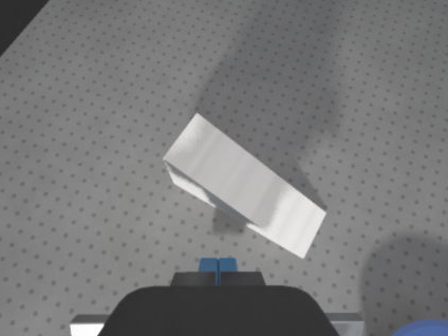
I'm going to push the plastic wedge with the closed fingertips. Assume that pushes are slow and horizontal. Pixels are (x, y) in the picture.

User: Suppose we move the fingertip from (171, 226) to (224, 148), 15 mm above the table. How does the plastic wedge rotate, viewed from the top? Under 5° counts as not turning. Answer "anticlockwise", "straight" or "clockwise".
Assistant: clockwise

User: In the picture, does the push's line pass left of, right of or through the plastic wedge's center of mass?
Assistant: Left of it

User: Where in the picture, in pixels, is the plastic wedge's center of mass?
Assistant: (231, 181)

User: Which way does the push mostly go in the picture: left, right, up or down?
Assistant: up
